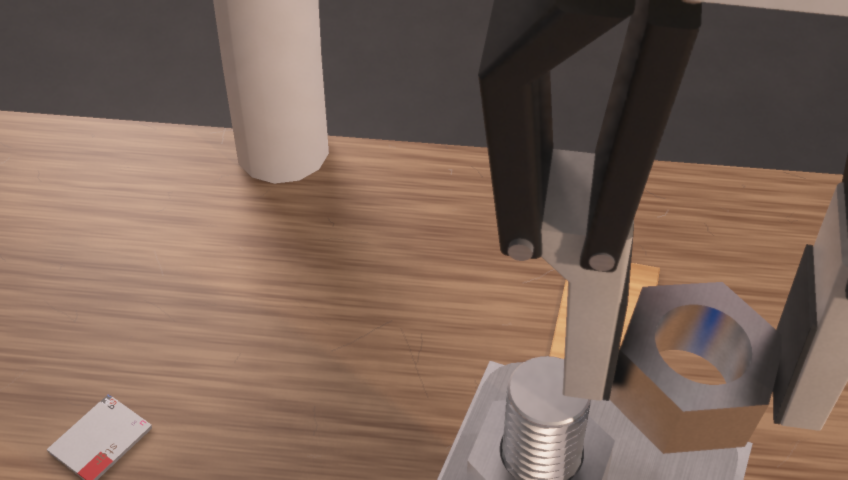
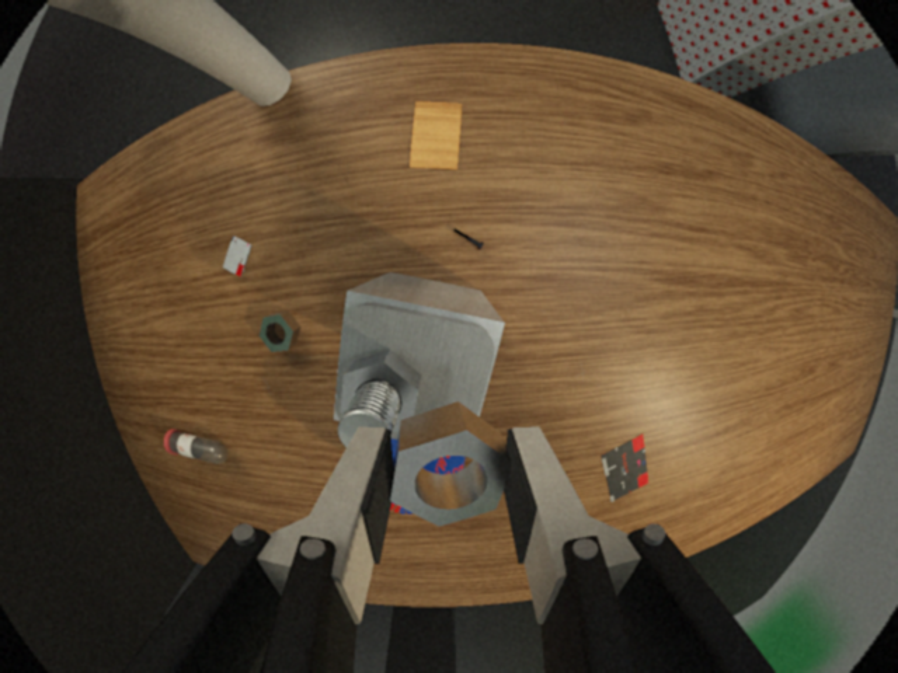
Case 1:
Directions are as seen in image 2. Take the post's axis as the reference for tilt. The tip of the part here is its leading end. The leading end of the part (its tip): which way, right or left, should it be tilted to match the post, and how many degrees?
Right, 6°
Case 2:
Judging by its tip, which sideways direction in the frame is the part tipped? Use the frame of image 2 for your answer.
Left
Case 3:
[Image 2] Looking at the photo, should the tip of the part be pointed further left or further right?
It should be pointed further right.
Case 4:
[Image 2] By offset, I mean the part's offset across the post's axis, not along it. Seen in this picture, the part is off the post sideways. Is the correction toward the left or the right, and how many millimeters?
Toward the left, 28.3 mm
